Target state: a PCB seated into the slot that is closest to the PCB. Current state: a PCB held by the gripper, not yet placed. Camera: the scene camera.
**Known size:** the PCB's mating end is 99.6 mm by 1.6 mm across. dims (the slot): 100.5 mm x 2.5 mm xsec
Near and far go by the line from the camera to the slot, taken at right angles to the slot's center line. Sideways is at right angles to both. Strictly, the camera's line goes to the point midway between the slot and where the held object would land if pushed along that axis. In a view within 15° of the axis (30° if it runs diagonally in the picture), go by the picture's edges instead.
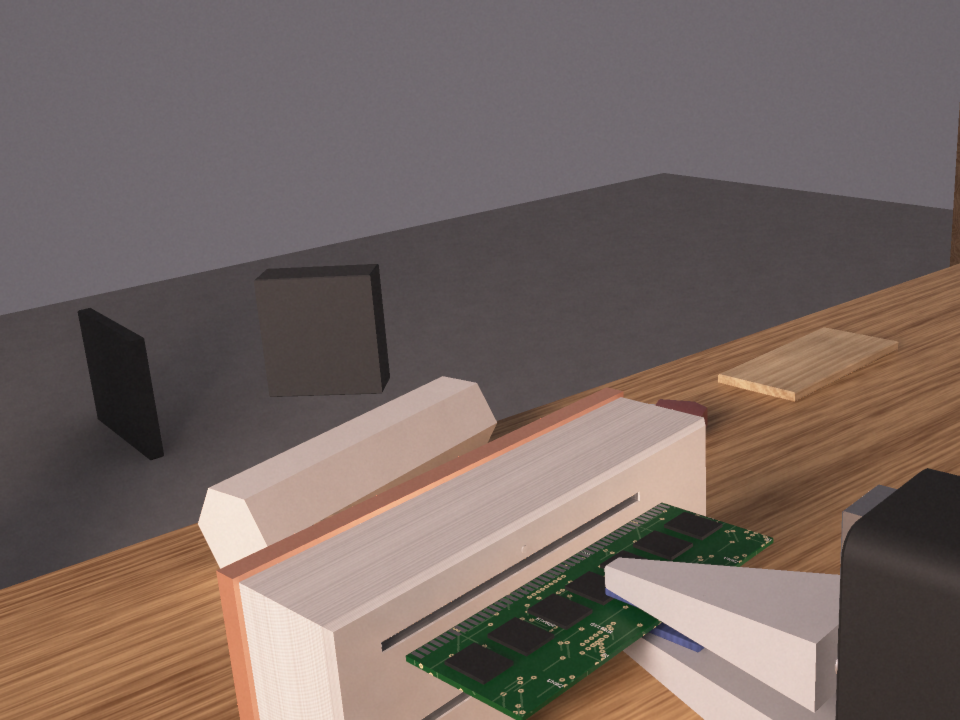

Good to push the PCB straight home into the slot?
Yes. It's lined up and straight, so push it straight in.
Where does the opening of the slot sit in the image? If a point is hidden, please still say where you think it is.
[524, 563]
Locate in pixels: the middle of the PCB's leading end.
[547, 573]
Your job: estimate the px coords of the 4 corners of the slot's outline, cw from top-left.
[387, 639], [635, 494], [635, 502], [388, 649]
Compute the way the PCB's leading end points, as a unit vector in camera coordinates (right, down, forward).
[-0.71, -0.18, 0.68]
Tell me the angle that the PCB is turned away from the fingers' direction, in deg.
0
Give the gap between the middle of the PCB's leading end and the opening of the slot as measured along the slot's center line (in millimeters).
7.9
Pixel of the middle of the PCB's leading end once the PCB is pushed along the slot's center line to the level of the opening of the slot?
[524, 564]
